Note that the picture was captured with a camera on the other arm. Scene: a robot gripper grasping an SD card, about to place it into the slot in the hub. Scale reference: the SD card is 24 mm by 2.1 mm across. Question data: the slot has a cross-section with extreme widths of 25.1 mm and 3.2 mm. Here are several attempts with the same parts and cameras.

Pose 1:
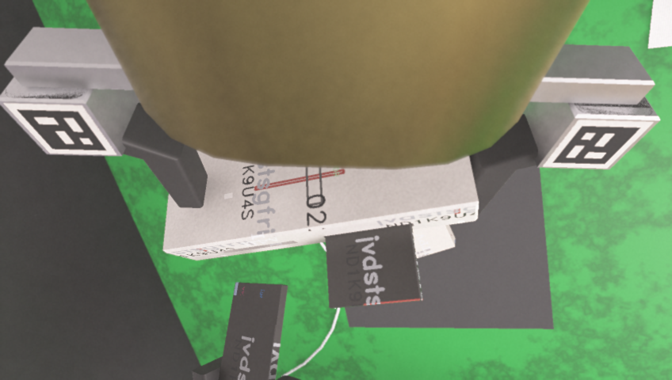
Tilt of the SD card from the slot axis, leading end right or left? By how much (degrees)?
Right, 8°

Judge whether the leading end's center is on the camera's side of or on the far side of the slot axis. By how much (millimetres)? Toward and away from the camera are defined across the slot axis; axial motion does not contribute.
Far side, 1.9 mm

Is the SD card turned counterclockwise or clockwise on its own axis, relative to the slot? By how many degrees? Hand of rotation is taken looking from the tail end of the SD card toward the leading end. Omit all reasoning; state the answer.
Counterclockwise, 26°

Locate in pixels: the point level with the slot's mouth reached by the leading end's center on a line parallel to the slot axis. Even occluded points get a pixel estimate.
(260, 248)

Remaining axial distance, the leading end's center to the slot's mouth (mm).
10.3 mm

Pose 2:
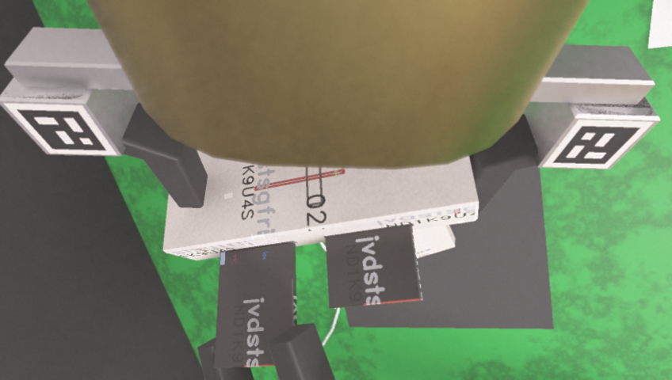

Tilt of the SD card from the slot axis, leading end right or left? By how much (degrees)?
0°

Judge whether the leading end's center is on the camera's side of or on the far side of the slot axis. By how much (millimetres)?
Camera's side, 0.1 mm

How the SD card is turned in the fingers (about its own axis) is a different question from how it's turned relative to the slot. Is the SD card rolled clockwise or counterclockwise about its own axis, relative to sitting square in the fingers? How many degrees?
Clockwise, 20°

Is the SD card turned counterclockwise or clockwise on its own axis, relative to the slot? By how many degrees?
0°

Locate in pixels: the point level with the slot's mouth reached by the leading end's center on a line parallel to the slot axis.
(257, 247)

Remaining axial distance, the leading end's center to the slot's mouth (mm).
0.2 mm

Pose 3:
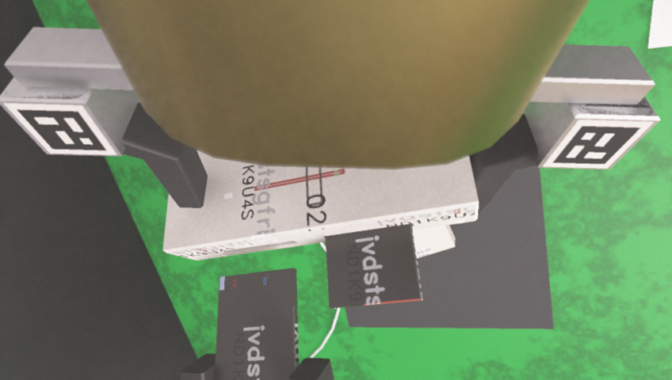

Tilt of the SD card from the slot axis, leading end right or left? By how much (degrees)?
0°

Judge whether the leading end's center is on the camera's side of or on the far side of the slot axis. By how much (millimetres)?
Camera's side, 0.1 mm

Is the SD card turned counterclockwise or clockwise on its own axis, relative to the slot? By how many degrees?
0°

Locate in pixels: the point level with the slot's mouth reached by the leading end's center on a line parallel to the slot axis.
(257, 247)

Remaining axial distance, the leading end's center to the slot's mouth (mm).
7.5 mm
